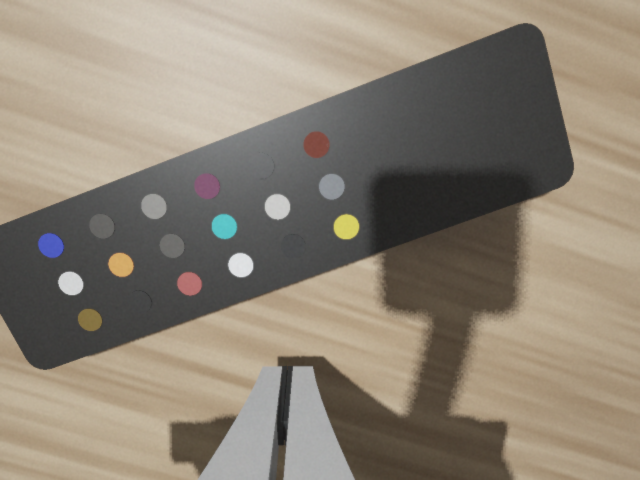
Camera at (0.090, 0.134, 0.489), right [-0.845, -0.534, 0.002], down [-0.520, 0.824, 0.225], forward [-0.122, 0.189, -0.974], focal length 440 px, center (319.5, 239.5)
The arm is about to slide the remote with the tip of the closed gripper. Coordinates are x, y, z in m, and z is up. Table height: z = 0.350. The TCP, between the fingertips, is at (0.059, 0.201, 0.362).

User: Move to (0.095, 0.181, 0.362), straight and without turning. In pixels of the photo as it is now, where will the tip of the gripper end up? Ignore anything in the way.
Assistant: (219, 264)

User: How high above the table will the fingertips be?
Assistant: 0.012 m

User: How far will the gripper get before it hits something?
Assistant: About 0.025 m
